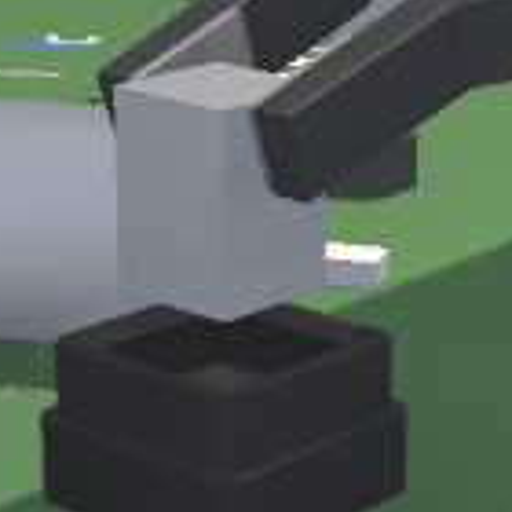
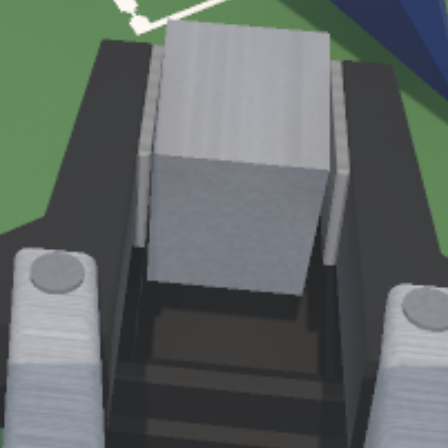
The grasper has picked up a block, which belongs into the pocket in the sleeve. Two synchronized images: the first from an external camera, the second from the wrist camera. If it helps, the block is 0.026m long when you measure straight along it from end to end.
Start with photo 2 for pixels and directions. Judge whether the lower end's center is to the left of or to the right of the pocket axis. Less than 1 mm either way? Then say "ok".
Left
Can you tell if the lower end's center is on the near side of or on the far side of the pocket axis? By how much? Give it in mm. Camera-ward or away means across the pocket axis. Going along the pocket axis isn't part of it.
2.0 mm to the far side
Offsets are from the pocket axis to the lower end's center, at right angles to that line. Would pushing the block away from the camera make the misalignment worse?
Yes
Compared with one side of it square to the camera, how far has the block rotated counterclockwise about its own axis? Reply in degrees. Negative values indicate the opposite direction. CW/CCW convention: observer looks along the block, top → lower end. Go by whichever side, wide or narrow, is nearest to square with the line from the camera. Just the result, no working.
3
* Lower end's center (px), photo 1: (222, 289)
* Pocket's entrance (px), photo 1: (224, 336)
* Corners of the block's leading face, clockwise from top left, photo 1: (118, 290), (221, 258), (325, 287), (224, 322)
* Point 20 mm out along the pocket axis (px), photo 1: (222, 184)
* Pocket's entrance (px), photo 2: (238, 268)
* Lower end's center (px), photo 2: (228, 220)
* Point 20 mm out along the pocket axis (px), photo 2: (251, 177)
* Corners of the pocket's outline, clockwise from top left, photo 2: (150, 178), (334, 195), (334, 368), (132, 348)
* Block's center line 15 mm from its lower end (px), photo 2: (237, 149)
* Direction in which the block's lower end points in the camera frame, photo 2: [-0.01, 0.67, 0.74]
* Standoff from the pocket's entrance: 7.2 mm
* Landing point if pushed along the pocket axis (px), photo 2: (224, 251)
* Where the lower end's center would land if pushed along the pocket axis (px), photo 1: (223, 343)
